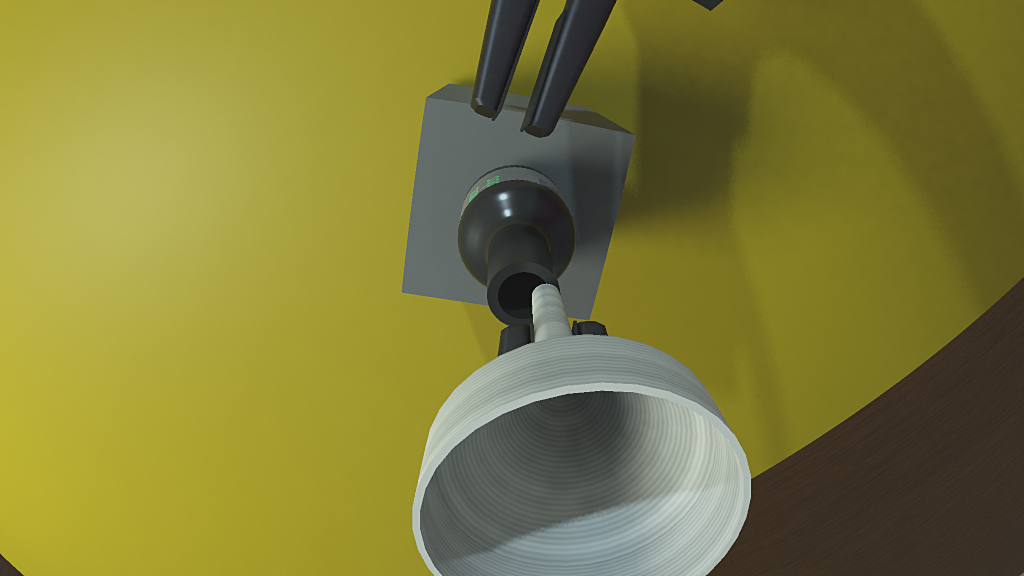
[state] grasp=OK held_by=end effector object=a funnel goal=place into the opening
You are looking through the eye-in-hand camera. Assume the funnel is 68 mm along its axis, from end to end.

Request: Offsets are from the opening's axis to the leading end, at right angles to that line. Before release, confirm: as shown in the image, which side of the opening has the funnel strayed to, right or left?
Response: Right
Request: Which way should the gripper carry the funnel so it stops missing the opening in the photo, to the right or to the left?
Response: It should carry it to the left.
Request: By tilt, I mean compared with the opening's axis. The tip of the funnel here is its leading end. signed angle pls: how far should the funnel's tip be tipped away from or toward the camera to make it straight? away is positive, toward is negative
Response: -4.7°
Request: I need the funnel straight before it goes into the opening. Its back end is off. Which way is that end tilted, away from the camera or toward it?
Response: Toward the camera.
